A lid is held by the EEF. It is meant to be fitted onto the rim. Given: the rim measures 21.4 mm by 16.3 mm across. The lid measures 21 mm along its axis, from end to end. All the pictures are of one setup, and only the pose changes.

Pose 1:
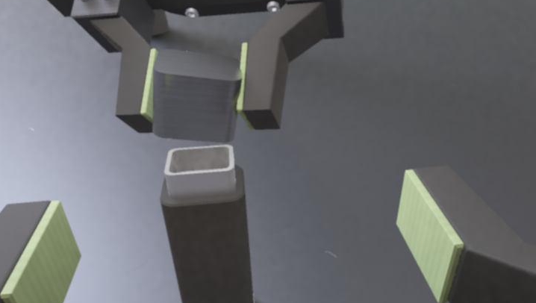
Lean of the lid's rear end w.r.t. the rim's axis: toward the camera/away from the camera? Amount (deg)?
toward, 3 degrees
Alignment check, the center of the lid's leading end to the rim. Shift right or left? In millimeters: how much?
0 mm
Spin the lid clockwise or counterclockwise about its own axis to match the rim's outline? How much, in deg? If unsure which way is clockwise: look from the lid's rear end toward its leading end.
clockwise, 1 degree
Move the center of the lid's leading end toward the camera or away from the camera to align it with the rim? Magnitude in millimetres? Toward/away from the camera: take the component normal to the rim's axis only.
toward, 5 mm
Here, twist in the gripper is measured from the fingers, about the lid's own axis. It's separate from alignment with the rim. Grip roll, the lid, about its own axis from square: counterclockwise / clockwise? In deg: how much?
counterclockwise, 16 degrees
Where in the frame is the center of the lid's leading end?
(195, 125)

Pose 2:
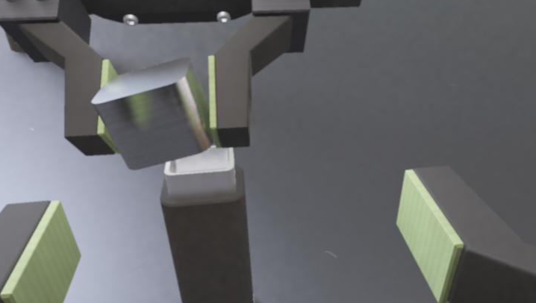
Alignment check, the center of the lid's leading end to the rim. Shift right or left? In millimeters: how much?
right, 7 mm
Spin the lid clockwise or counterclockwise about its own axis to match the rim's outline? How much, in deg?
counterclockwise, 3 degrees
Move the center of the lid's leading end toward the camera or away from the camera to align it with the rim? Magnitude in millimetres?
away, 9 mm
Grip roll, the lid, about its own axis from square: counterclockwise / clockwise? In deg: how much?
clockwise, 1 degree
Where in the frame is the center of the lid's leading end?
(173, 144)

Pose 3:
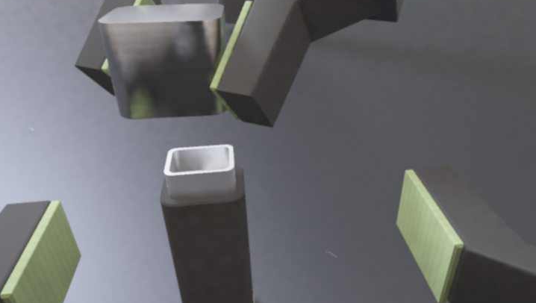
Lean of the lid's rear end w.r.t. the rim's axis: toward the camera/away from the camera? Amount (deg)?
away, 2 degrees
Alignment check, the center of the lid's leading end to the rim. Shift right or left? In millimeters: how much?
right, 3 mm
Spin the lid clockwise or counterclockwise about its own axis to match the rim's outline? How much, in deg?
counterclockwise, 2 degrees
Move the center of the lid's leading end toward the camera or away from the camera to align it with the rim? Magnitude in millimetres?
away, 22 mm
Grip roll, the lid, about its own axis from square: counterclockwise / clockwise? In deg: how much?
counterclockwise, 29 degrees
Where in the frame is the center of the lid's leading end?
(179, 101)
